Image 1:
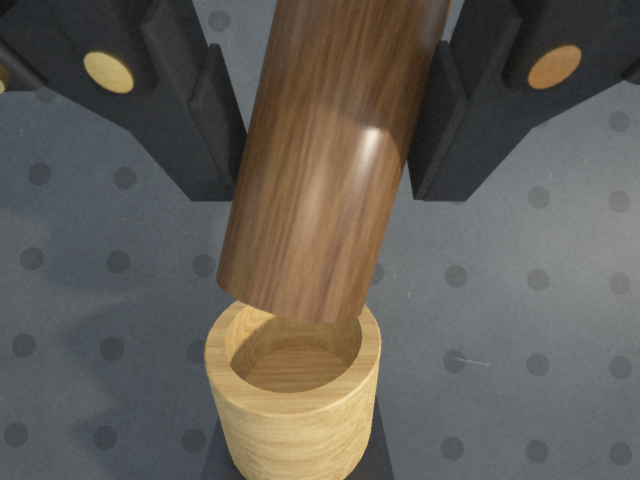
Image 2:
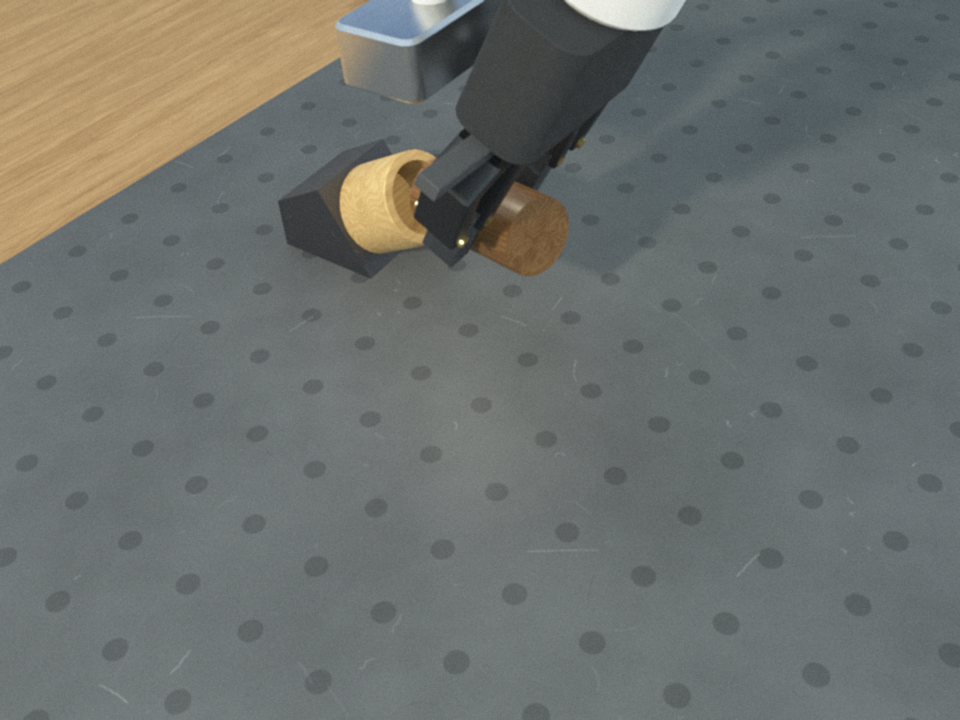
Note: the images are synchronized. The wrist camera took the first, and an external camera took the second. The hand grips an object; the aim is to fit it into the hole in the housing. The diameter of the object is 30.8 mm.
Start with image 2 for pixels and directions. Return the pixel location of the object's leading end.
(441, 192)
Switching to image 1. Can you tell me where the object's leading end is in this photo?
(291, 288)
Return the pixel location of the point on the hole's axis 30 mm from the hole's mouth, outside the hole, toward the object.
(286, 208)
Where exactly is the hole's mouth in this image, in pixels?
(294, 330)
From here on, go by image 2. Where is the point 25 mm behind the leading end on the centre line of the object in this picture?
(479, 210)
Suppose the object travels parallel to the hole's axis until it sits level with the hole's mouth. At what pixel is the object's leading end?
(421, 197)
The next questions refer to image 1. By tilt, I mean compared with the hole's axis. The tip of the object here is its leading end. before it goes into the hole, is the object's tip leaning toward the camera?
yes
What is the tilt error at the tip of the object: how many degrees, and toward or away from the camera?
18° toward the camera
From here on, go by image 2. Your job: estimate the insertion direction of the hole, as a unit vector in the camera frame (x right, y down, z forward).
[-0.69, 0.06, 0.72]
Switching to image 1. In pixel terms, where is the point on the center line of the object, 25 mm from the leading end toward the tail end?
(321, 171)
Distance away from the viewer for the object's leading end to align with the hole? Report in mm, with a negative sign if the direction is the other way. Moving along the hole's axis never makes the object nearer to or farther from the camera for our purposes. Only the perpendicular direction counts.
0
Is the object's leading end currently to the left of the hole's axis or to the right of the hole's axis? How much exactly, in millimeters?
0 mm
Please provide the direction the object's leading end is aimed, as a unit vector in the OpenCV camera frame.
[-0.25, 0.96, 0.12]
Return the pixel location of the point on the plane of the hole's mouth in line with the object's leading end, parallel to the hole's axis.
(294, 330)
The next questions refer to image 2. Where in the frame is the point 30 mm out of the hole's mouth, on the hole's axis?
(471, 185)
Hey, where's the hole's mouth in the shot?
(421, 197)
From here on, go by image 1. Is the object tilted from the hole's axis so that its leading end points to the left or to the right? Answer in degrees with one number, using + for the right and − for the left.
-18
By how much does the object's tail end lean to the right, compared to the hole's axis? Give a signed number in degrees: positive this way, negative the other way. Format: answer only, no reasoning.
18
